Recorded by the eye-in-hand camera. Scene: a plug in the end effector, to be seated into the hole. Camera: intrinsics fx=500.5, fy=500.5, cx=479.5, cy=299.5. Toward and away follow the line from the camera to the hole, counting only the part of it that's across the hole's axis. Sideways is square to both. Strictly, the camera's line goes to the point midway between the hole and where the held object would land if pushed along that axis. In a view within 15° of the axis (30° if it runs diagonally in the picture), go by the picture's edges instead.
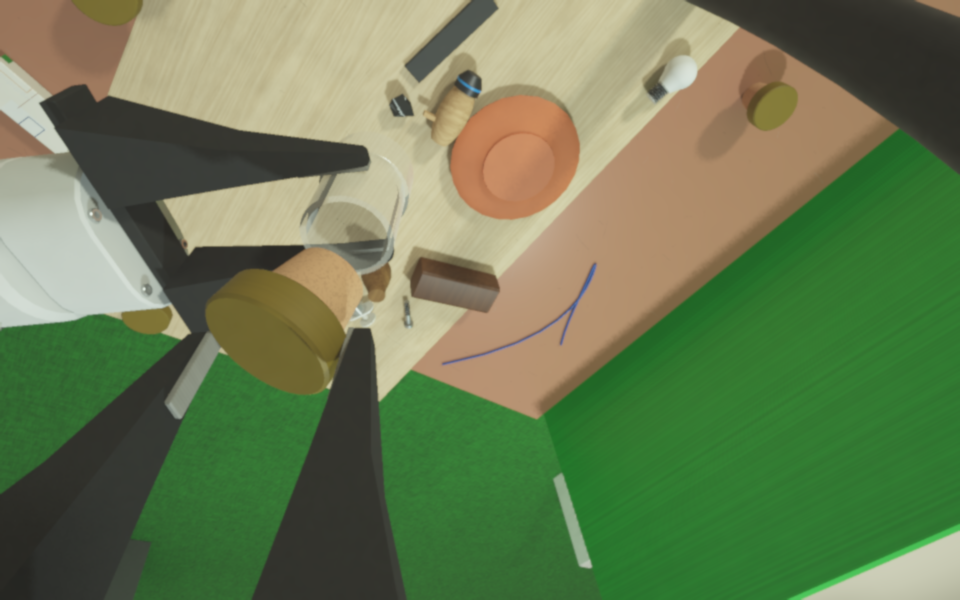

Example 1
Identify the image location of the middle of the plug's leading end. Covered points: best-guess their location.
(330, 277)
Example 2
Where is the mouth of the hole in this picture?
(347, 237)
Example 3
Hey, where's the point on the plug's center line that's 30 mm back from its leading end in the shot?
(272, 342)
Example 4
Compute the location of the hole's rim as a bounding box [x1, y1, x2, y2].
[306, 201, 387, 269]
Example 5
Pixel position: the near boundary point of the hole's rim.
(359, 205)
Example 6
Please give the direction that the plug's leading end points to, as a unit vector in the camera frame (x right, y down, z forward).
[0.35, -0.64, 0.68]
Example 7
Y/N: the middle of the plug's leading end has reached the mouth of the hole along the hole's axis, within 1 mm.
No
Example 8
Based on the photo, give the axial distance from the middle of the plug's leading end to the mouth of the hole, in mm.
21.4 mm
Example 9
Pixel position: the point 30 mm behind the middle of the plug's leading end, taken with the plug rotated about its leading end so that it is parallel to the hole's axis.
(305, 343)
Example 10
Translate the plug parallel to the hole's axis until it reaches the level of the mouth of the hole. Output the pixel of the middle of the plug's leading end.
(344, 241)
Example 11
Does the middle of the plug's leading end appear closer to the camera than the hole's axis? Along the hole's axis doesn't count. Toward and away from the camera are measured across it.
No
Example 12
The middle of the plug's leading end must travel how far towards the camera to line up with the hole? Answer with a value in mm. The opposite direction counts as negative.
2.0
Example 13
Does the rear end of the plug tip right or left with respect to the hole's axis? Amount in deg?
Left, 17 degrees
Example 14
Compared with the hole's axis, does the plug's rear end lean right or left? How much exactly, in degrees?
Left, 17 degrees
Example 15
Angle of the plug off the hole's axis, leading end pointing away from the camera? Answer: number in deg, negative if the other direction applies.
-12
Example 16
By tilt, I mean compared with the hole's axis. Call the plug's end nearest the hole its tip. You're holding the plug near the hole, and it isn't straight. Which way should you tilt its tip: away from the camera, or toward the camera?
away
